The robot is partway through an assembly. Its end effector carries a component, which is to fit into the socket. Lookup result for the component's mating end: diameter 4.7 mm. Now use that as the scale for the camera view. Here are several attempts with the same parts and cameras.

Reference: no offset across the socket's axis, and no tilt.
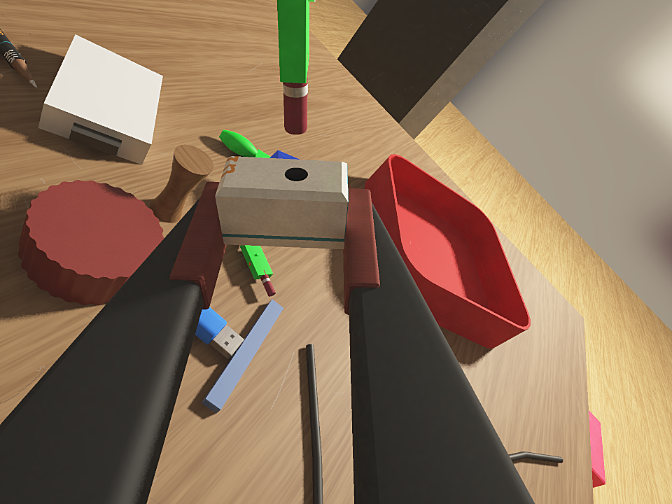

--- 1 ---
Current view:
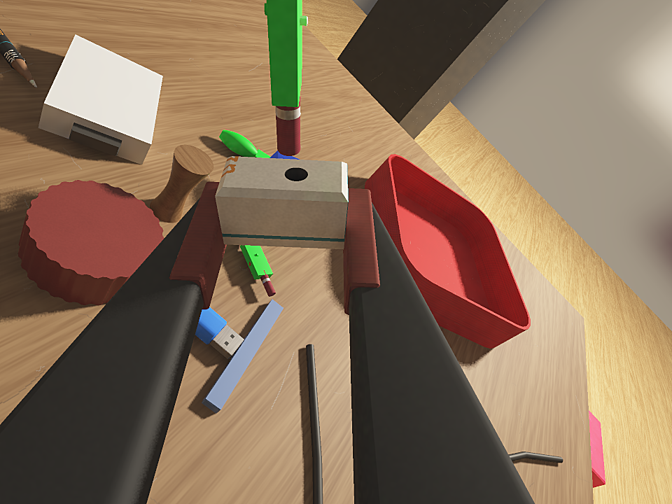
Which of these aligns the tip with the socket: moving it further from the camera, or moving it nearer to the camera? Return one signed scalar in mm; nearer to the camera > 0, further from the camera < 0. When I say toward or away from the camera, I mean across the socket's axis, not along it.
-4.0

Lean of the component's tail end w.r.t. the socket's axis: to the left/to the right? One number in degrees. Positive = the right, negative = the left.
0

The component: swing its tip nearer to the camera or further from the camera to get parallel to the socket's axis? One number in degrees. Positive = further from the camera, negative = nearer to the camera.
0

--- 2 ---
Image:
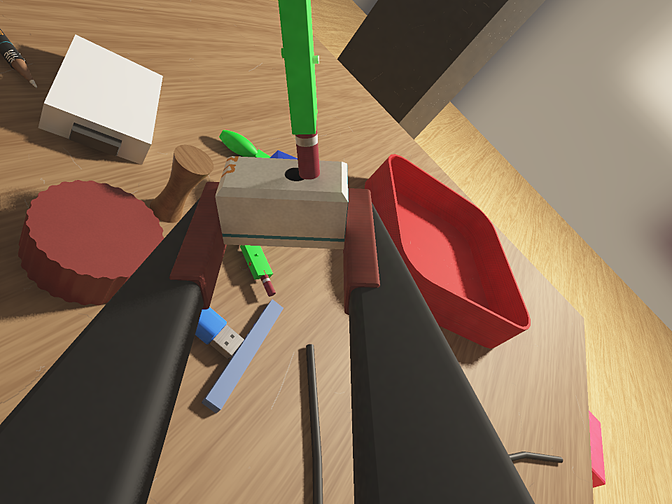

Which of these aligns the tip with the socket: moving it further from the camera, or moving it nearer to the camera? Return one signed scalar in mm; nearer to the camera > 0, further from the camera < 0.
-0.6

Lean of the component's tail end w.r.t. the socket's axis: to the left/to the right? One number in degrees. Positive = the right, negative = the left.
-5

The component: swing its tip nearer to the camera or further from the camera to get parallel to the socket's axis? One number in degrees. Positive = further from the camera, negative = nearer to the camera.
5

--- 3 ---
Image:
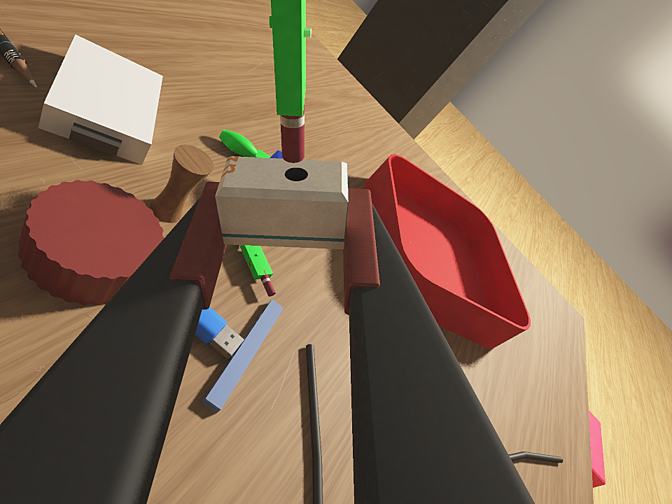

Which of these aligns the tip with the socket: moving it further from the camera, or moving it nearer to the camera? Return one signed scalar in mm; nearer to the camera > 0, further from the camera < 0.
-3.5

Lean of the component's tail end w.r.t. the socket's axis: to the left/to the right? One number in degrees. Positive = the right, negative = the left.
0

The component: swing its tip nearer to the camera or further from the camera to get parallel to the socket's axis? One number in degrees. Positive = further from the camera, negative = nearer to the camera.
0

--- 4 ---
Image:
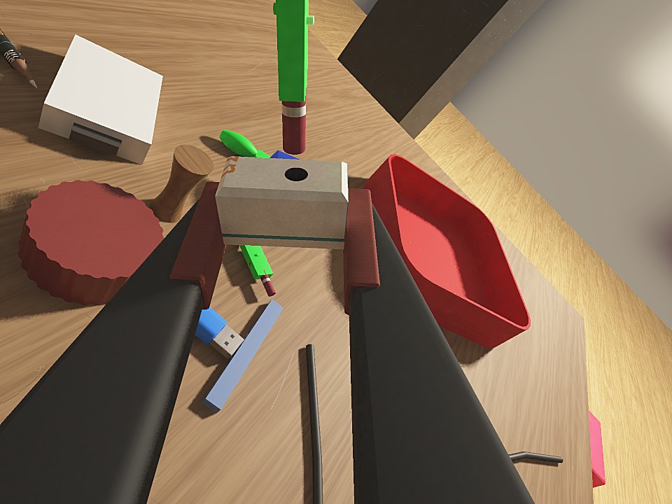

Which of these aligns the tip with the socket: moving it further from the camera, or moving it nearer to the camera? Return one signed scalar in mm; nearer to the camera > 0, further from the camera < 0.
-2.3

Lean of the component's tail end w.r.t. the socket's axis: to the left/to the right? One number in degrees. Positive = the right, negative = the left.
0

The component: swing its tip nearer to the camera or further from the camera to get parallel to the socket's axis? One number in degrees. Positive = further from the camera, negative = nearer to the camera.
6

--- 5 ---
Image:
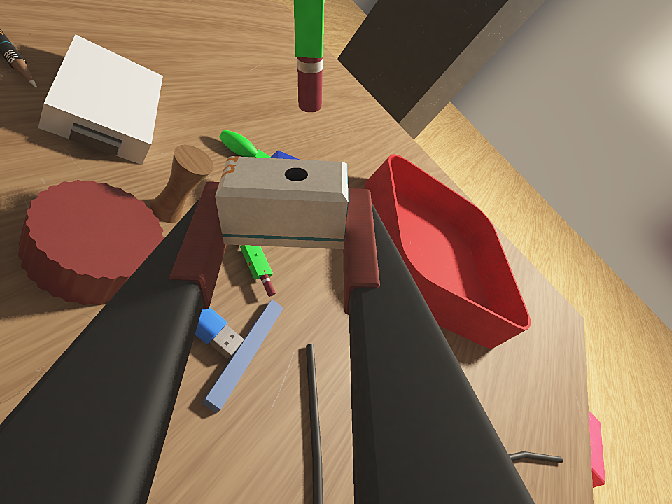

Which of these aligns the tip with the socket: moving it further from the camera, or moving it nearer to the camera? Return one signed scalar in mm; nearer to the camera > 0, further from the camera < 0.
1.0

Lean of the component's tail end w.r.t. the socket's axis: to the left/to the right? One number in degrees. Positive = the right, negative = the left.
-1

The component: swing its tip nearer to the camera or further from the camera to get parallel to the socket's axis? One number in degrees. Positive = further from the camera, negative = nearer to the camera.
-2
